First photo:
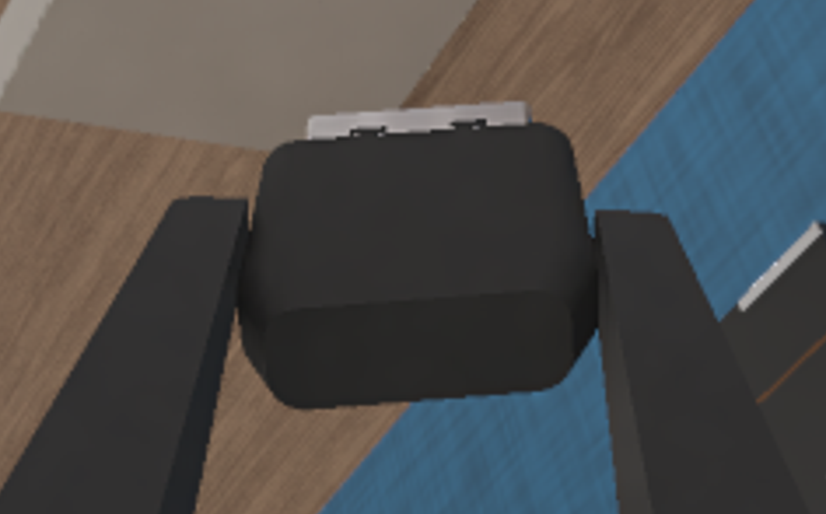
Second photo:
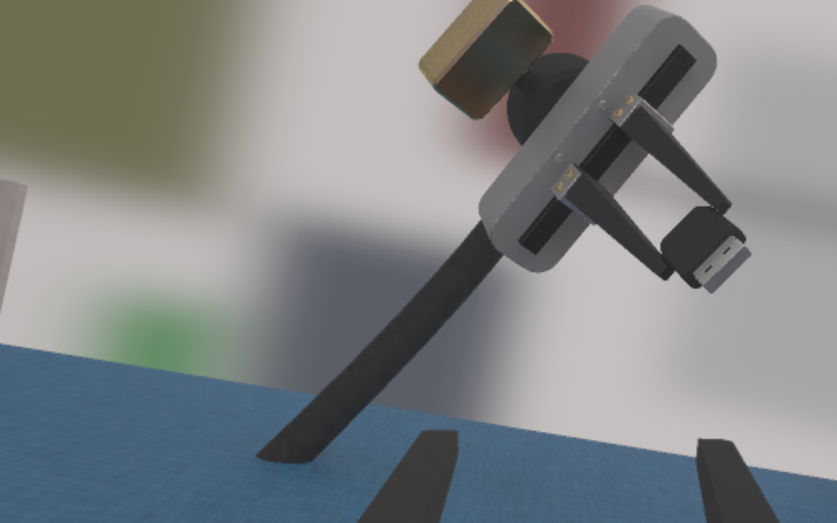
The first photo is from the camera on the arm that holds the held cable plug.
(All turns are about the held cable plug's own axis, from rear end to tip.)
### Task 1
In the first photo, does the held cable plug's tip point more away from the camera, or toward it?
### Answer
away
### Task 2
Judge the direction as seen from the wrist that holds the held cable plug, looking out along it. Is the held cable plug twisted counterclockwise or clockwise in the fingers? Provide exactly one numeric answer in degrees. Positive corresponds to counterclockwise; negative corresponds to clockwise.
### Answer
6.3
